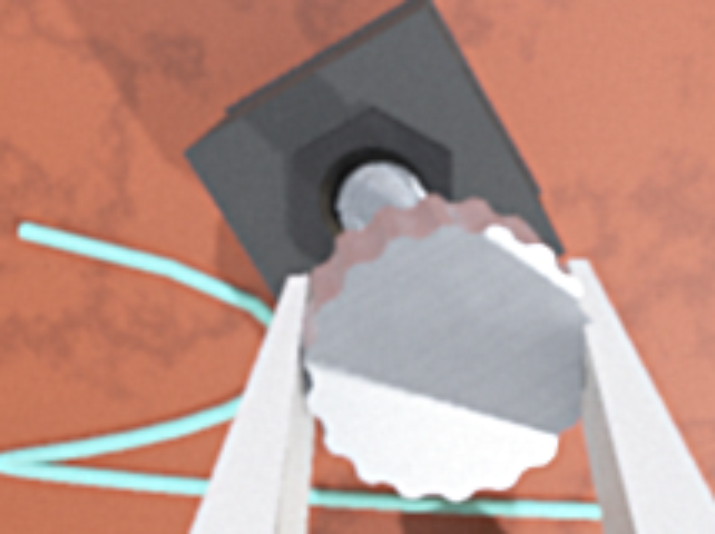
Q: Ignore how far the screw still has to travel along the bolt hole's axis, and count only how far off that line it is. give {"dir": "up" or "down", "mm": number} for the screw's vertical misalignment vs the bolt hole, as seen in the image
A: {"dir": "up", "mm": 1.5}
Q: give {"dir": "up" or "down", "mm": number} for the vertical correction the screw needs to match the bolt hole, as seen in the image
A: {"dir": "down", "mm": 1.5}
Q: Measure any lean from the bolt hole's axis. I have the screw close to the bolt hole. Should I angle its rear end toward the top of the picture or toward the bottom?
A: Top
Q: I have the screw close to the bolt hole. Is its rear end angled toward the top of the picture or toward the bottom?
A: Bottom
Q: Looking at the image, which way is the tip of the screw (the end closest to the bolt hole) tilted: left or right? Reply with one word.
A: left
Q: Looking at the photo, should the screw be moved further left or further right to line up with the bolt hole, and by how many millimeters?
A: Further left, 1.7 mm
